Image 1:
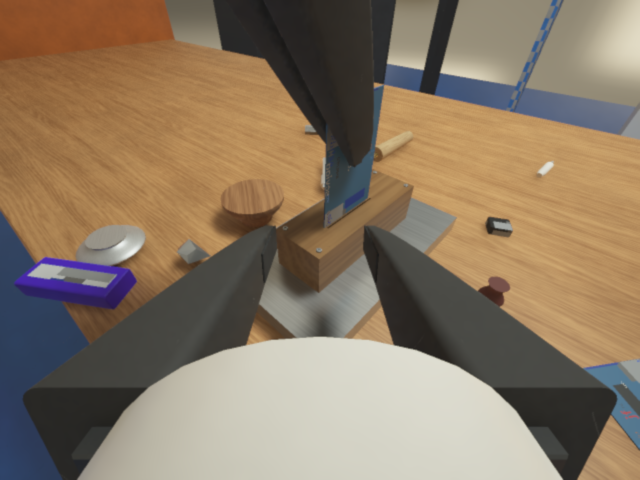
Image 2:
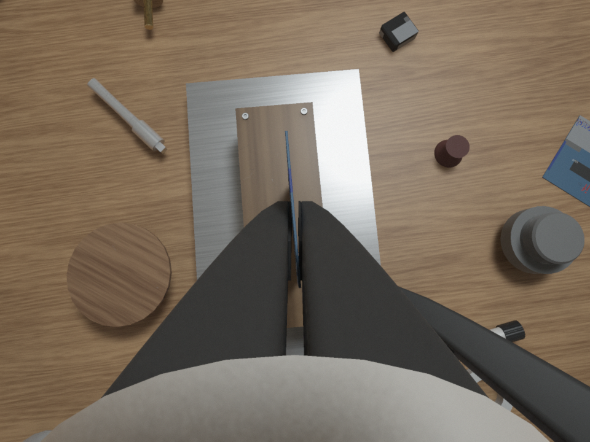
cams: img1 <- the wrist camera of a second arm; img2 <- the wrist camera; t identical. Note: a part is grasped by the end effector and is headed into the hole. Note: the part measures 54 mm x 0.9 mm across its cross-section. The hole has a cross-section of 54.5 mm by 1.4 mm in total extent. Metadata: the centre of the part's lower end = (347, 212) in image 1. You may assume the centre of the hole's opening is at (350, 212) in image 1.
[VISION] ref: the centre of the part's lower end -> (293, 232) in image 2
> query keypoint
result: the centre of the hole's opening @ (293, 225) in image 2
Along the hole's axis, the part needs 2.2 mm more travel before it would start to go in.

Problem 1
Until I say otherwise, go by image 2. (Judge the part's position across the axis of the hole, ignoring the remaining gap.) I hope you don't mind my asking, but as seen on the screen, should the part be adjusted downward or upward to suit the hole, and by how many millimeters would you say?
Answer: Upward, 4.0 mm
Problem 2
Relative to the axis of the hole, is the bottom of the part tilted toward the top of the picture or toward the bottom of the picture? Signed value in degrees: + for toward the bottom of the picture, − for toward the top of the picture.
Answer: 0
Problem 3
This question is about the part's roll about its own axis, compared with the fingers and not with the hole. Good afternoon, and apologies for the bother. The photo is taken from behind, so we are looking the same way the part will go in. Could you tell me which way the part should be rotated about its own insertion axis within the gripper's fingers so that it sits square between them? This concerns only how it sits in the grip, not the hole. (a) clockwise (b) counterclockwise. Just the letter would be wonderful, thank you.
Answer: a
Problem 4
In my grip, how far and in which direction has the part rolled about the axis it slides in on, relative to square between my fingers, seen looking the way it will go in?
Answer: 5° counterclockwise
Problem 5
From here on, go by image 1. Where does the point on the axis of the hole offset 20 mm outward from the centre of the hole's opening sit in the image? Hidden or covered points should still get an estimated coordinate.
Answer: (352, 190)
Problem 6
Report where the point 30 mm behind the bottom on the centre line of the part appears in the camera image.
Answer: (350, 178)
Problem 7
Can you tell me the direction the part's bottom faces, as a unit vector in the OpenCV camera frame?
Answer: [-0.01, 0.74, 0.67]
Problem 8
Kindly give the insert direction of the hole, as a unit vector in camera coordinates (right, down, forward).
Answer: [-0.01, 0.74, 0.67]
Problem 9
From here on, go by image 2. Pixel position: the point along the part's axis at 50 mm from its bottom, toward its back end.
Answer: (293, 220)
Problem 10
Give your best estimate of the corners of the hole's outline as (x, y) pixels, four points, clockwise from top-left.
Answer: (288, 179), (290, 179), (299, 273), (296, 273)
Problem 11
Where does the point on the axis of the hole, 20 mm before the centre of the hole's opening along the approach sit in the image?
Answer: (293, 221)
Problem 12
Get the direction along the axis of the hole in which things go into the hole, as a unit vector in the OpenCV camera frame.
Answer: [0.00, 0.13, 0.99]
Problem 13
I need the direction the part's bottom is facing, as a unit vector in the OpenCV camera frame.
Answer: [0.00, 0.13, 0.99]
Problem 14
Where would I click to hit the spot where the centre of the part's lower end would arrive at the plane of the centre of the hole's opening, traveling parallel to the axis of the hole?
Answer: (293, 232)
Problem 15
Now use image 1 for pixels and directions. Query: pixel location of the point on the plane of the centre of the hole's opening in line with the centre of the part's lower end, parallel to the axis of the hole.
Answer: (346, 214)
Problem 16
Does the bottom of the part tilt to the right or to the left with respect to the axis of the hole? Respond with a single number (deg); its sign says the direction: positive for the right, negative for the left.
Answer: 0
